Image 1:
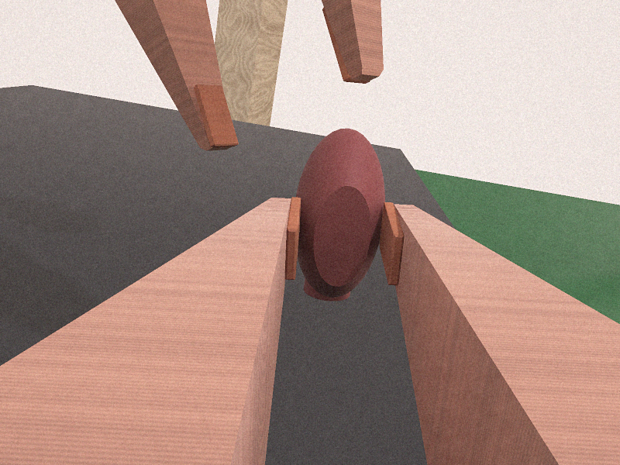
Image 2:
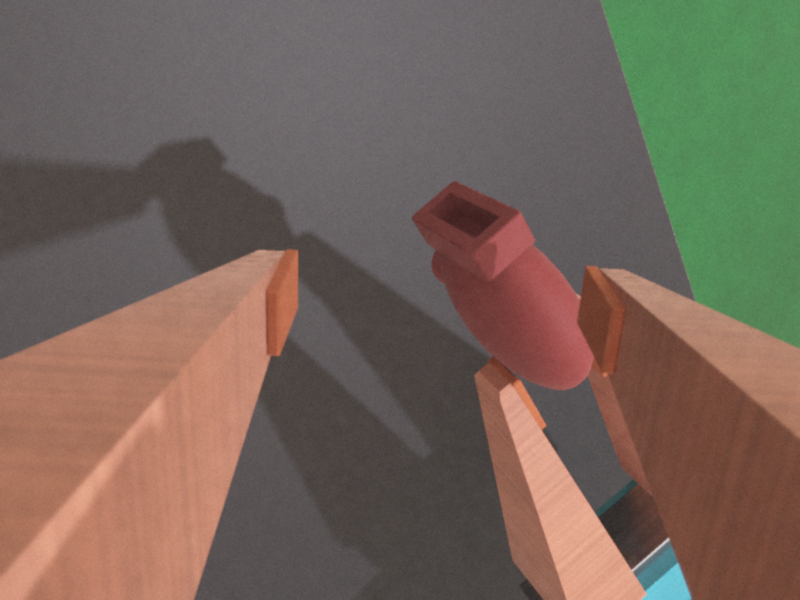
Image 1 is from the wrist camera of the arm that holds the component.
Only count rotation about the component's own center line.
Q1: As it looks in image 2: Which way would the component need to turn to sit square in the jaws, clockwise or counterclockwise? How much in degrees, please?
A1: Clockwise, 3 degrees
